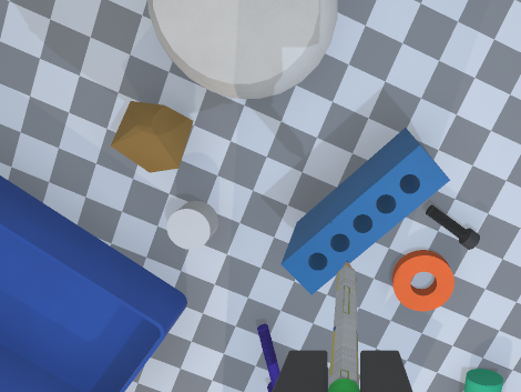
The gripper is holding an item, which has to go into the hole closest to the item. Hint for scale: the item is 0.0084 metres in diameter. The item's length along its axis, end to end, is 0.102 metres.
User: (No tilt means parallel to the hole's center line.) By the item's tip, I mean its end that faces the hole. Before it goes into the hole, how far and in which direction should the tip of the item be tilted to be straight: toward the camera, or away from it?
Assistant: 4° toward the camera

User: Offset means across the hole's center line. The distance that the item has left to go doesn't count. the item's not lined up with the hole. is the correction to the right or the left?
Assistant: to the left

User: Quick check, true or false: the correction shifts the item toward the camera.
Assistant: False

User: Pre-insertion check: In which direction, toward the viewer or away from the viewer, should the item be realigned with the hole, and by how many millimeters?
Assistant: Away from the viewer, 2.6 mm
